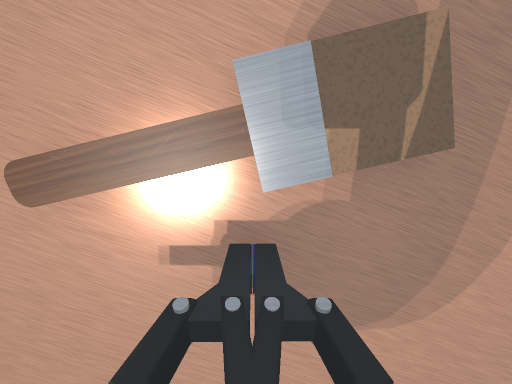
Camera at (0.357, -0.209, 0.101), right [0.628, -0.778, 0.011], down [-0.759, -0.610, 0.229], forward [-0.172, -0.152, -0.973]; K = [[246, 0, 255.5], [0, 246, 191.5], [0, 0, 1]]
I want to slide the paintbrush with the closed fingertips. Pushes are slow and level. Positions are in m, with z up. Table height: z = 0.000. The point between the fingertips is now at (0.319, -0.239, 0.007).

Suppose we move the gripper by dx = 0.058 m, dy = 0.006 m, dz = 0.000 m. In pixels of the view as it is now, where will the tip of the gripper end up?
(337, 131)

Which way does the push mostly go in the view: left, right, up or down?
up

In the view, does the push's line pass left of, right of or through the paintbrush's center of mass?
Right of it

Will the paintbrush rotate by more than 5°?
Yes.
